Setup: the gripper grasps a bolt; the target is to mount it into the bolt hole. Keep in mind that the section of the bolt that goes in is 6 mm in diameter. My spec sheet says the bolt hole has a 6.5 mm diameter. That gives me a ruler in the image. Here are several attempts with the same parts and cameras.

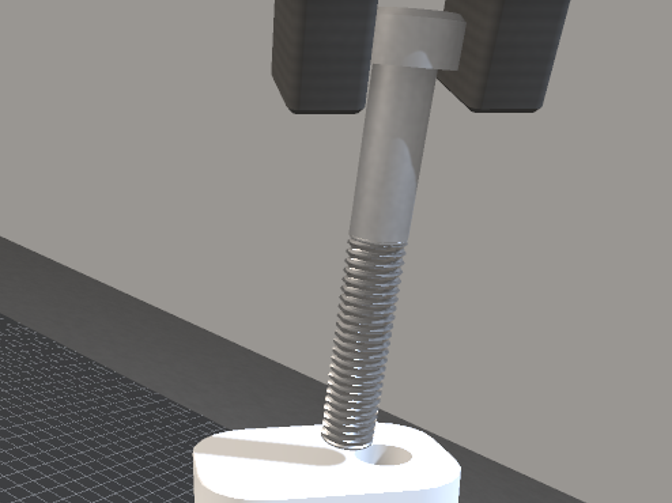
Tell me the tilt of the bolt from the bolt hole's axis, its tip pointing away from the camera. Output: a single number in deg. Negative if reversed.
6

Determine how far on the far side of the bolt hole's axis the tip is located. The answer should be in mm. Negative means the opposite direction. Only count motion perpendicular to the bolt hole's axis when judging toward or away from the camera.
-2

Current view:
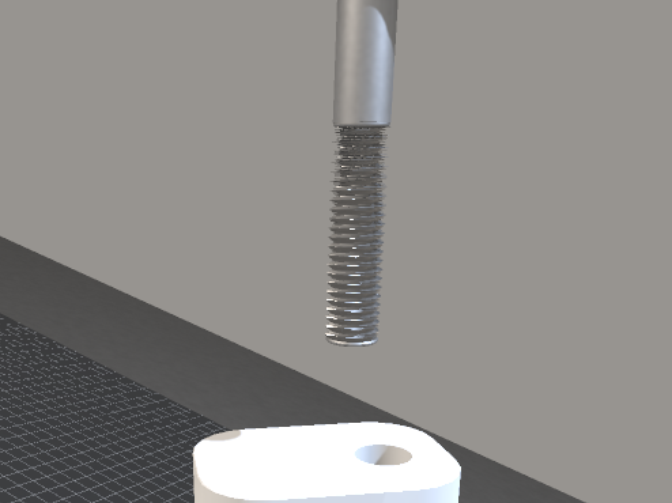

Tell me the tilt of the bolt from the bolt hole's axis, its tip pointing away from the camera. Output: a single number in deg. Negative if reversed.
1

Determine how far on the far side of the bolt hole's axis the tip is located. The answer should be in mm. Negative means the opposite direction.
1

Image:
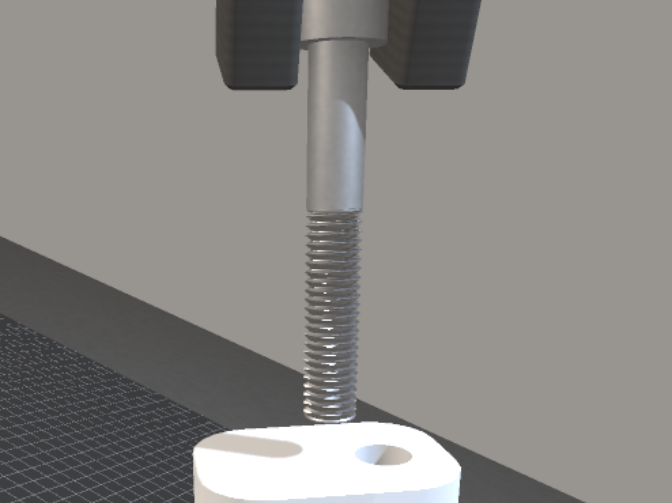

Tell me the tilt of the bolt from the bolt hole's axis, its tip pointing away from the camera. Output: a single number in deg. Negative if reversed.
0

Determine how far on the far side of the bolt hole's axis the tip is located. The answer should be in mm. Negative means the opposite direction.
-1

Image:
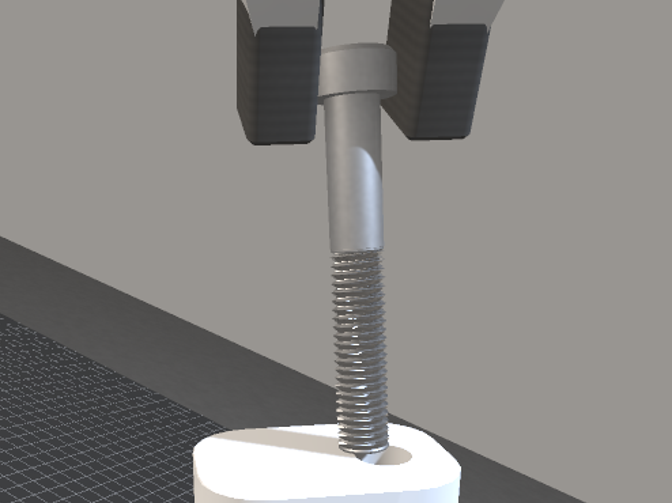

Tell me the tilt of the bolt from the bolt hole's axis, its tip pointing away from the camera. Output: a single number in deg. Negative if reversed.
-3

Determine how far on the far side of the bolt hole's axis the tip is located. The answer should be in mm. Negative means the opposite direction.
1

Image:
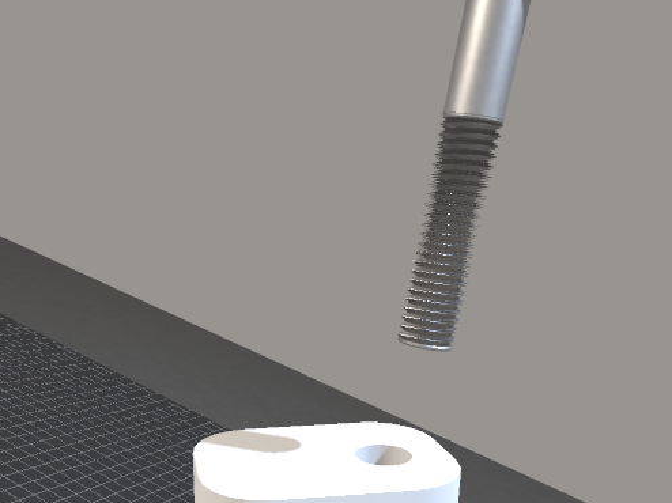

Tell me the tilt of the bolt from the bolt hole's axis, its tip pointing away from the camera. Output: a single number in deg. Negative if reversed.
-4

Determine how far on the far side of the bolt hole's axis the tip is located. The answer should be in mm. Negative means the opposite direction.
-2

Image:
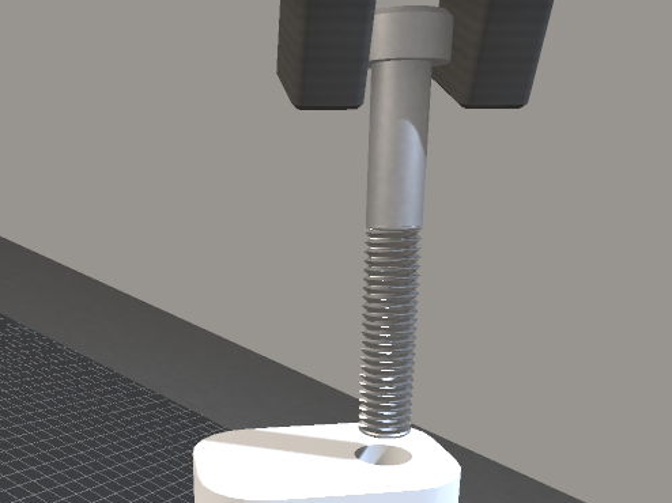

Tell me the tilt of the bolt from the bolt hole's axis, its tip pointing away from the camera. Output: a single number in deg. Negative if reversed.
0

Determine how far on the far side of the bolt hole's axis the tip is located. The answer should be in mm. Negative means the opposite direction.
0

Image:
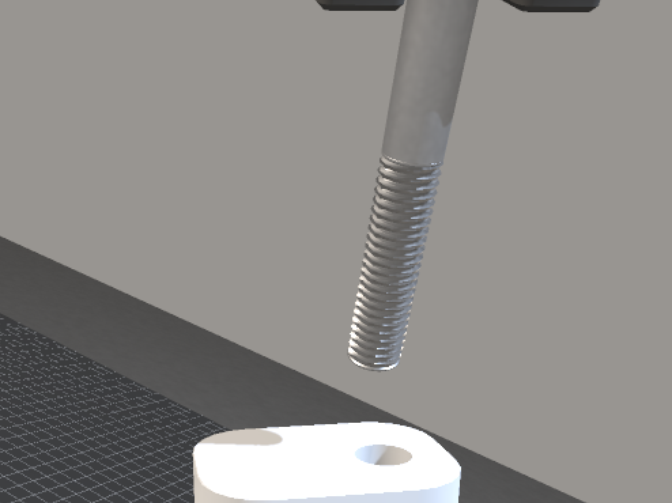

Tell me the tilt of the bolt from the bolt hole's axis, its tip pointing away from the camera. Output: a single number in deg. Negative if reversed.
17

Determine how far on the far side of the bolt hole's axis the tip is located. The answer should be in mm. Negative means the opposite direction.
1

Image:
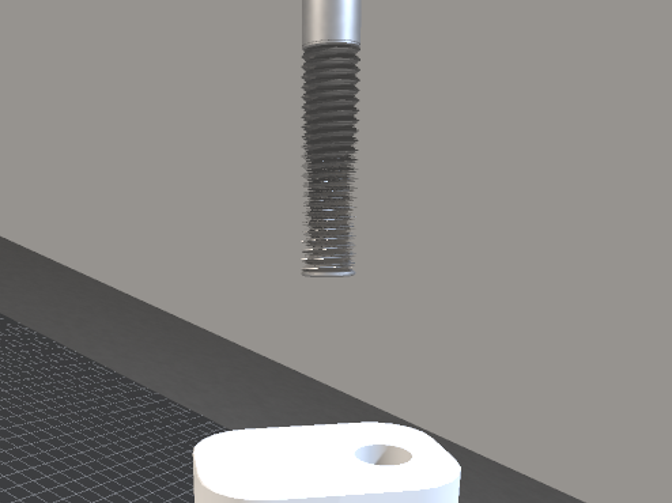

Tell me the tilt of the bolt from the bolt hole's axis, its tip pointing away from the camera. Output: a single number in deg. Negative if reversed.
-3

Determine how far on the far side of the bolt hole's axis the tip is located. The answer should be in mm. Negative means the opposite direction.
0
